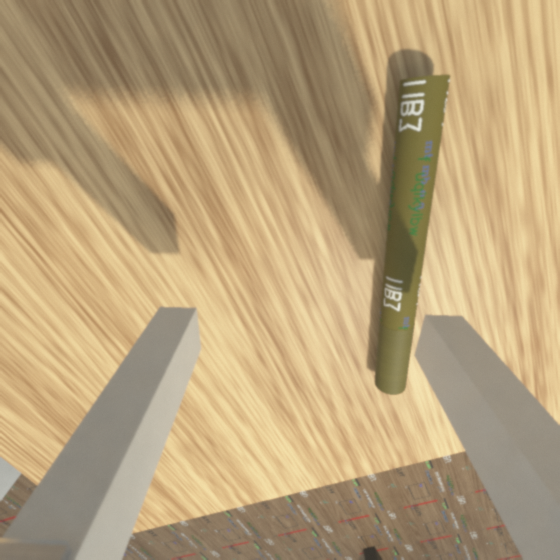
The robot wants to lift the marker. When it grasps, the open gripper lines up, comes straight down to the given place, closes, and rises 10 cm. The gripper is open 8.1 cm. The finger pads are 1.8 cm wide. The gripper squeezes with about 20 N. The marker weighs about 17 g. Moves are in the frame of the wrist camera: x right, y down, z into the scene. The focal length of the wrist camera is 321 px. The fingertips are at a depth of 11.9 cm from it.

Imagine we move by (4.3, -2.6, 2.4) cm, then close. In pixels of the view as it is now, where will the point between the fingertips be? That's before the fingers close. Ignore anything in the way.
(400, 263)

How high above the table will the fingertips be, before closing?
0.7 cm

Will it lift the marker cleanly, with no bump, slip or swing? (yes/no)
yes
